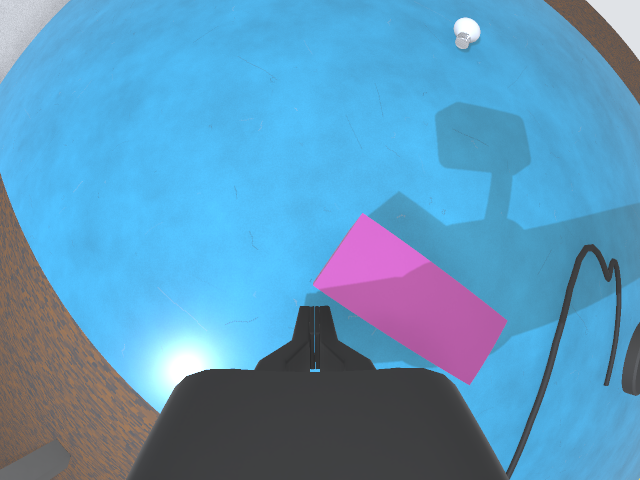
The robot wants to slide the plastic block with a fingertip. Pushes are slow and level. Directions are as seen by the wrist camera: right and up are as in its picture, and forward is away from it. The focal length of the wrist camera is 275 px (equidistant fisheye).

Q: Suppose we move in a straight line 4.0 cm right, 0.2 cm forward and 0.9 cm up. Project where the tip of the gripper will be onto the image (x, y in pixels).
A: (390, 304)

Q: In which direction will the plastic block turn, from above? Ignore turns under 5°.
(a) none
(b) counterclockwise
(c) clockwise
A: c

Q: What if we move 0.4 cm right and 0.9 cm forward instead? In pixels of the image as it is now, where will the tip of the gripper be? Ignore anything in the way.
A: (322, 318)

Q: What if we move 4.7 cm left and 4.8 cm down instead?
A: (235, 395)

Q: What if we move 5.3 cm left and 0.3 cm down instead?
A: (217, 324)
